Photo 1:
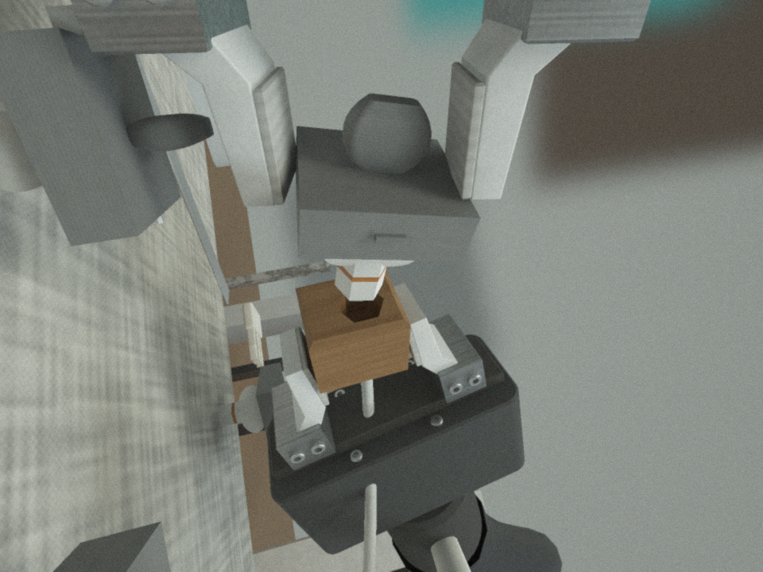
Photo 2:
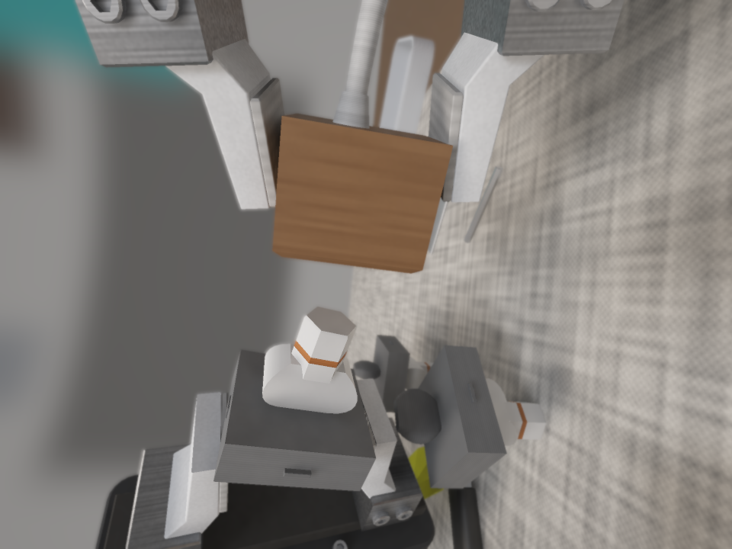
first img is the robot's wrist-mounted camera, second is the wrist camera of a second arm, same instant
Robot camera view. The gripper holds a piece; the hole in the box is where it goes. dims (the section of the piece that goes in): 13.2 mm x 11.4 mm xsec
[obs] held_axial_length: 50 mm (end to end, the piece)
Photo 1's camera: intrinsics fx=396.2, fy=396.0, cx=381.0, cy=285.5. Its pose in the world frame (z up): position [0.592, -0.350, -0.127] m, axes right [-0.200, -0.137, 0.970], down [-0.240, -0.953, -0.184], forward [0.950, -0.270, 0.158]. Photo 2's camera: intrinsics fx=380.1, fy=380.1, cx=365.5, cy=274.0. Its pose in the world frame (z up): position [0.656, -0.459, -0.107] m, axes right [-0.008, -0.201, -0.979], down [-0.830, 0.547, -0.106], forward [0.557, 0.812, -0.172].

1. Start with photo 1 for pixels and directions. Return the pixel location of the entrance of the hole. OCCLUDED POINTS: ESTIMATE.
(360, 304)
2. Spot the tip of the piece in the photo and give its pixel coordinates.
(358, 285)
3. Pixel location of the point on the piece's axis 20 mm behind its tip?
(369, 227)
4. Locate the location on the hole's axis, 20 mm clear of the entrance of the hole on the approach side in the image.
(357, 257)
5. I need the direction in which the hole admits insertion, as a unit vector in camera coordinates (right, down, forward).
[0.01, 0.68, 0.73]
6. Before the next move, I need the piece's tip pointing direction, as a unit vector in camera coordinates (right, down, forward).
[-0.17, 0.70, 0.70]
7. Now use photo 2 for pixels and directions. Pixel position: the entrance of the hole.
(334, 248)
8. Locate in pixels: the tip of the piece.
(331, 320)
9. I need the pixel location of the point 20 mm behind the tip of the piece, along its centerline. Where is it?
(307, 385)
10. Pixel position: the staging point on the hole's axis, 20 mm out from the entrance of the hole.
(323, 321)
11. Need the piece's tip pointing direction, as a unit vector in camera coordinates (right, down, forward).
[0.35, -0.87, -0.35]
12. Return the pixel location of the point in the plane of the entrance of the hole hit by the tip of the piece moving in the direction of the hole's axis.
(340, 259)
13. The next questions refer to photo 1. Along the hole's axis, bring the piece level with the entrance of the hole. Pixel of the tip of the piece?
(361, 320)
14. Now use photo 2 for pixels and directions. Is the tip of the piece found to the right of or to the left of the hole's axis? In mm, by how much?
right, 1.9 mm
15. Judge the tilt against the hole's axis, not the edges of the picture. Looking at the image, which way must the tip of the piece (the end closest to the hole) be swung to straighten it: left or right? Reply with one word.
left
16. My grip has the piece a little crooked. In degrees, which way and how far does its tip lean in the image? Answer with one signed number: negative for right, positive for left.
-11°
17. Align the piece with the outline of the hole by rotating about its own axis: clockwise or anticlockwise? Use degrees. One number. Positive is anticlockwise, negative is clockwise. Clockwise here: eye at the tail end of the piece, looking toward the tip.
8
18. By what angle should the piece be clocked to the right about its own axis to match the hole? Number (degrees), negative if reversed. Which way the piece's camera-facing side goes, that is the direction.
-8
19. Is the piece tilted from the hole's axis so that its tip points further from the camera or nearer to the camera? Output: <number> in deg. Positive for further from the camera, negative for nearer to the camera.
2
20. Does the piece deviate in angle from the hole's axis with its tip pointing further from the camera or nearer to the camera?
further
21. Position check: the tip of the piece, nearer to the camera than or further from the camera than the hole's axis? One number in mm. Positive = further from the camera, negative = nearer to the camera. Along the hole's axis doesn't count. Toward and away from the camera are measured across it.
-6.4
